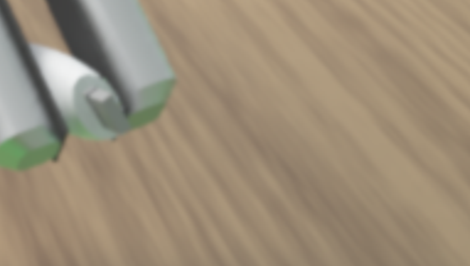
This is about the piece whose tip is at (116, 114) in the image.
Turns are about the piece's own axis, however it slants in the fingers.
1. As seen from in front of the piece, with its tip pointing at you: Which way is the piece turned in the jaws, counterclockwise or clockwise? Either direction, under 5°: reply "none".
Counterclockwise
